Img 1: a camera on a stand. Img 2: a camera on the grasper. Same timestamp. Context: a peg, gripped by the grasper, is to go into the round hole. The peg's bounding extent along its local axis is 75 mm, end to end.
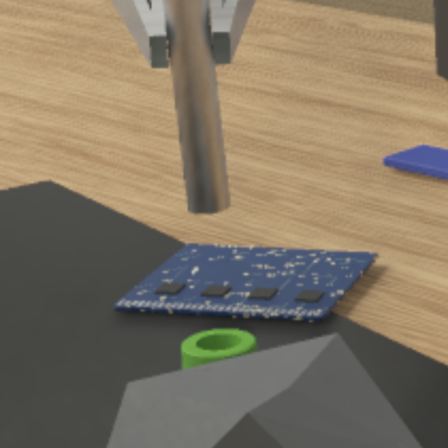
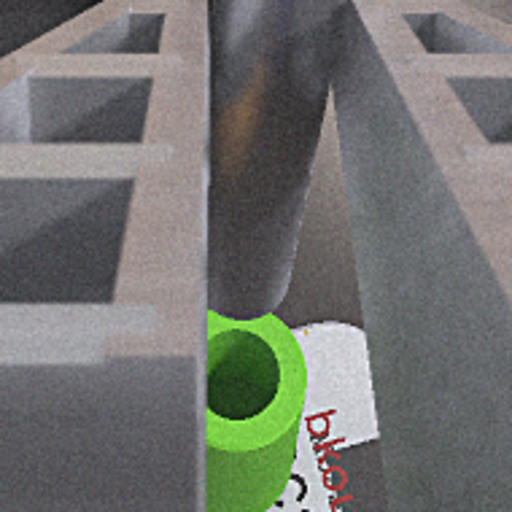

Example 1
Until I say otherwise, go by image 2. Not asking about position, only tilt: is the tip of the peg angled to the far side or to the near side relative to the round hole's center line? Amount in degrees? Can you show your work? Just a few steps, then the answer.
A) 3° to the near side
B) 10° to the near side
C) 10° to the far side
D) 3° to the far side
Tip at (241, 272)
30 mm back along its center line: (265, 101)
If it were straight, that would be at (247, 120)
The difference has a component of 20.0 px to the far side
At about 11.92 px/mm, that's 20.0 / 11.92 = 1.7 mm
Its tail end leans asin(1.7 / 30) = 3° that way, so its tip points to the near side
Answer: A

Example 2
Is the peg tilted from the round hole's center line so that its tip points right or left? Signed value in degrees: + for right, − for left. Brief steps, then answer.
Tip at (241, 272)
30 mm back along its center line: (265, 101)
If it were straight, that would be at (247, 120)
The difference has a component of 17.3 px right
At about 13.21 px/mm, that's 17.3 / 13.21 = 1.3 mm
Its tail end leans asin(1.3 / 30) = 2° that way, so its tip points left
Answer: -2
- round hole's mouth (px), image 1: (218, 341)
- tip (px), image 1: (209, 206)
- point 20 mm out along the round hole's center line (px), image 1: (212, 254)
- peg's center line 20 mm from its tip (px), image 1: (198, 117)
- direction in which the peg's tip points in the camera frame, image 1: [0.04, 0.94, 0.33]
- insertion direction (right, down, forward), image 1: [0.01, 0.96, 0.27]
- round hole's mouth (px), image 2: (236, 373)
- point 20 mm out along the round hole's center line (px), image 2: (239, 310)
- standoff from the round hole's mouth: 30.7 mm
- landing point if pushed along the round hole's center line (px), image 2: (236, 376)
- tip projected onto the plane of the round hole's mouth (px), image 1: (218, 341)
